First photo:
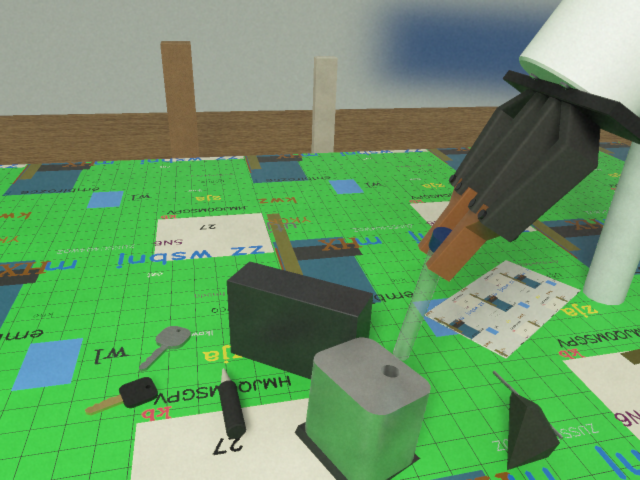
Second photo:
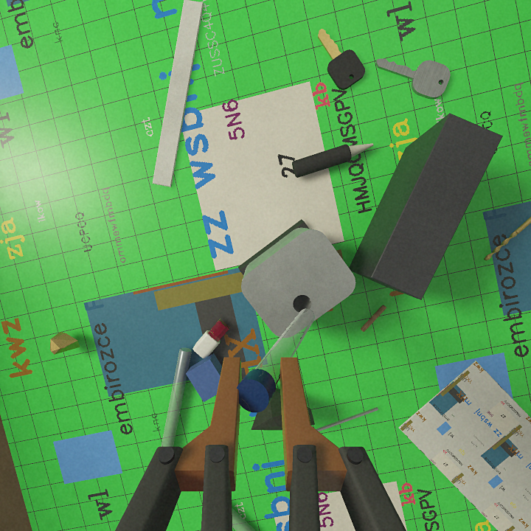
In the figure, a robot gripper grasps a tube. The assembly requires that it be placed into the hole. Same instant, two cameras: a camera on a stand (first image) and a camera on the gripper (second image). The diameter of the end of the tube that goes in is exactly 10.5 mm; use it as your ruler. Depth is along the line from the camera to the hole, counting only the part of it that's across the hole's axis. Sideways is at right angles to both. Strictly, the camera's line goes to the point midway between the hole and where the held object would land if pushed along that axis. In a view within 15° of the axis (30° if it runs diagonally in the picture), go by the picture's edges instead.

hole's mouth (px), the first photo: (390, 371)
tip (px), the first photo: (400, 354)
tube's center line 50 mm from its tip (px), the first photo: (419, 304)
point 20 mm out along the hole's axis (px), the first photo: (395, 346)
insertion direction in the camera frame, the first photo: [-0.11, 0.91, 0.40]
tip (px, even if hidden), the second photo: (307, 316)
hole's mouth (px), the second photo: (302, 303)
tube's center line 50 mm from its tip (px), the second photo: (288, 342)
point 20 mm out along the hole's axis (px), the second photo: (306, 311)
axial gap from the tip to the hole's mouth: 13 mm
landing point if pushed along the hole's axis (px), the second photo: (304, 310)
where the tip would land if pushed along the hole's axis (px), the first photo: (397, 370)
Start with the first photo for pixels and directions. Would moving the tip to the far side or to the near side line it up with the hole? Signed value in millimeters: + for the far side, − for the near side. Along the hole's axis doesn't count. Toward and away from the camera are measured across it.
-3
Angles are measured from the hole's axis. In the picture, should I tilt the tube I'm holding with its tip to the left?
No
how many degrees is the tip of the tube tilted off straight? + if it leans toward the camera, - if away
-18°
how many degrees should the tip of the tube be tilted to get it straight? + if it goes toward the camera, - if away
+18°
